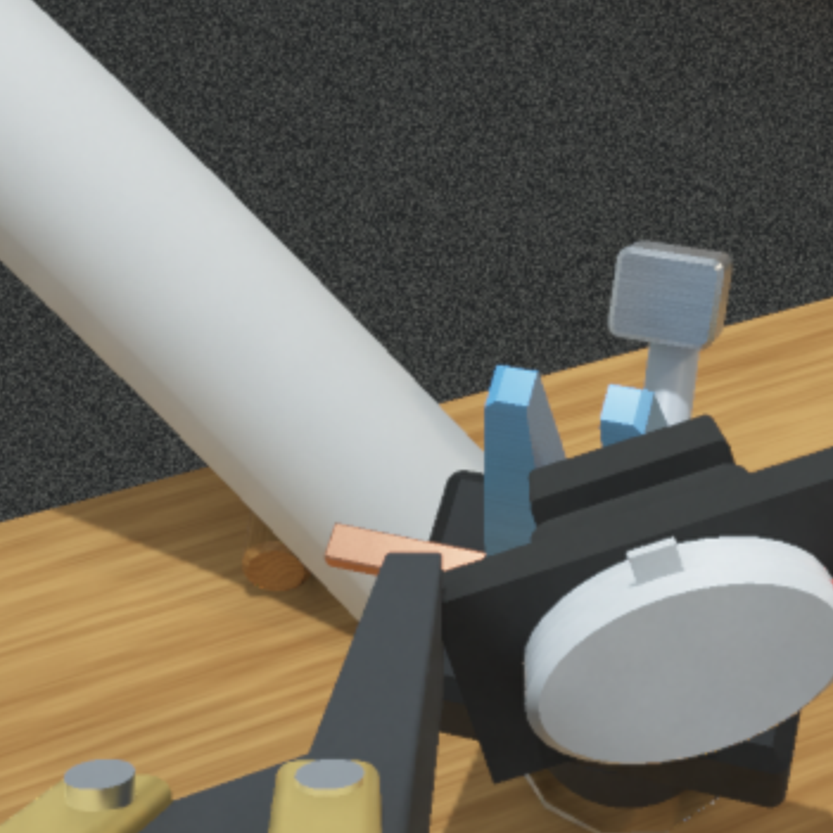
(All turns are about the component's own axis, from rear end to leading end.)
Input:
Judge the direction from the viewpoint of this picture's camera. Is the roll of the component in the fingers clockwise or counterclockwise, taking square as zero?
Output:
Counterclockwise
